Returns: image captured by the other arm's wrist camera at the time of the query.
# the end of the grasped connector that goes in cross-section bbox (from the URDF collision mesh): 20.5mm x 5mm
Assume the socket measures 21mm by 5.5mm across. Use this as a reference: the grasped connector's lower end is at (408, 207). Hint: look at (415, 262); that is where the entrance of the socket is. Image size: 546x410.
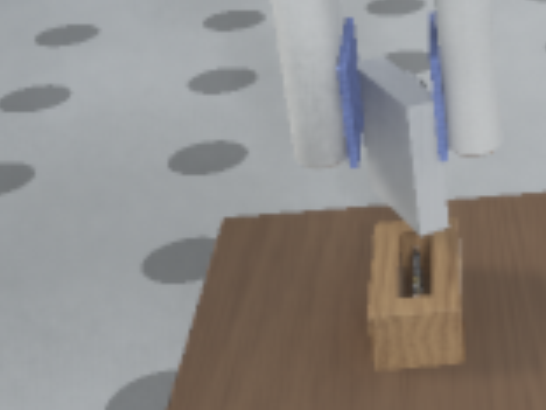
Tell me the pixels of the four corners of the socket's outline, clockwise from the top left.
(399, 232), (432, 229), (432, 295), (396, 298)
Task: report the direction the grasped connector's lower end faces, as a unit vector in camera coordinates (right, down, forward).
[0.04, 0.89, 0.45]
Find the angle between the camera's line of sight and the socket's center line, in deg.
60°
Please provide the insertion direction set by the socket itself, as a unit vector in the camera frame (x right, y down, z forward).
[0.04, 0.89, 0.45]
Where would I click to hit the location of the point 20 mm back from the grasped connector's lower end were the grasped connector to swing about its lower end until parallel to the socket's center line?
(396, 96)
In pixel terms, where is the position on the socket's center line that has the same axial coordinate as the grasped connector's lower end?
(411, 230)
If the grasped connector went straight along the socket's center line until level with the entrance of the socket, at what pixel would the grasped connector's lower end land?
(411, 238)
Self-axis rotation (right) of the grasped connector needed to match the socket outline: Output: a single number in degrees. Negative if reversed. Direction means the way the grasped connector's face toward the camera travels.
-25
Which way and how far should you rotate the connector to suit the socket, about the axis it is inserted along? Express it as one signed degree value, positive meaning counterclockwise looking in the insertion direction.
-25°
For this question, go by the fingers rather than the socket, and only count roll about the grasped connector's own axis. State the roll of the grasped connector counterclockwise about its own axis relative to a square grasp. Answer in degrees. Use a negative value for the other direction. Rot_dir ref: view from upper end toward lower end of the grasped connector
25
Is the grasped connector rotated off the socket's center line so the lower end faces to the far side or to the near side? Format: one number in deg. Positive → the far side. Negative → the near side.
0
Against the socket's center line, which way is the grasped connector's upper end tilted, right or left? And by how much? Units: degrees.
0°
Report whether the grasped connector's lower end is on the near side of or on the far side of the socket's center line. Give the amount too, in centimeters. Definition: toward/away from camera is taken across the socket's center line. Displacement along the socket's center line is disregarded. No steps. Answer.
Far side, 0.79 cm
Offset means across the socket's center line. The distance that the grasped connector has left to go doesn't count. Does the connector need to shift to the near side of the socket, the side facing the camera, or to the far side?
near
